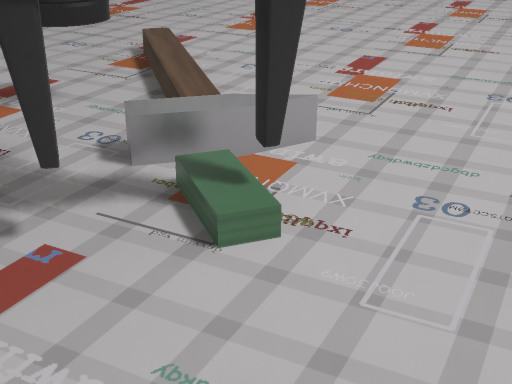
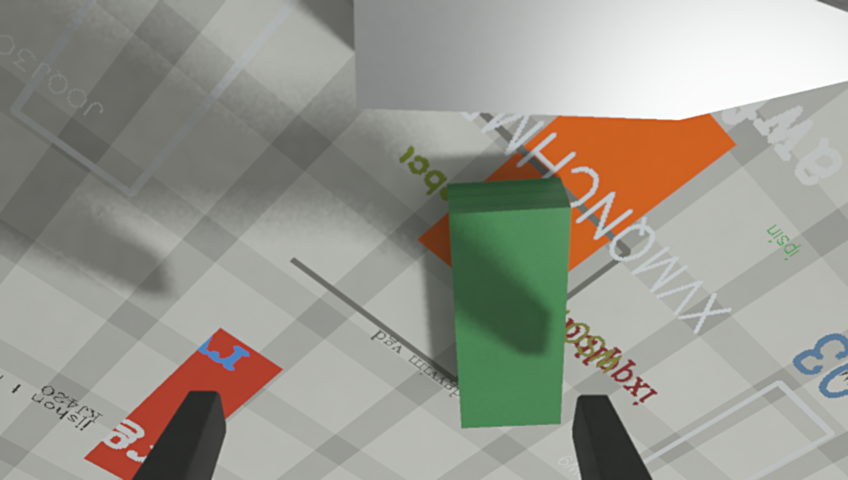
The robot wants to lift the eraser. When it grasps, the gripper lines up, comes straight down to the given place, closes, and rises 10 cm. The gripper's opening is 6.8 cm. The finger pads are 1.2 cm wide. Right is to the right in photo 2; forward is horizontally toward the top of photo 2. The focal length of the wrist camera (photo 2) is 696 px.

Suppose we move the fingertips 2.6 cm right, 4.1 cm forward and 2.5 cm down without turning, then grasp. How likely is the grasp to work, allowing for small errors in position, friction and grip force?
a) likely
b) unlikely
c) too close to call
c
